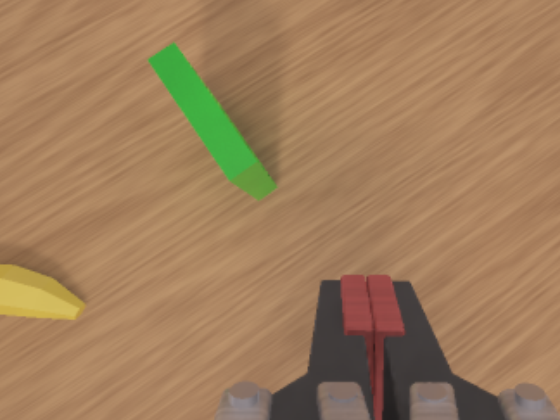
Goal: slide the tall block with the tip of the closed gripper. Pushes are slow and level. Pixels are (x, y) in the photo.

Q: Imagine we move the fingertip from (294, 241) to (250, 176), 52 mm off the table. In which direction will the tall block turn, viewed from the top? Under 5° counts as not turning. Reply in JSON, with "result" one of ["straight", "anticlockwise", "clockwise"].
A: {"result": "straight"}

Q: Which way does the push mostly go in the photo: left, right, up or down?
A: up
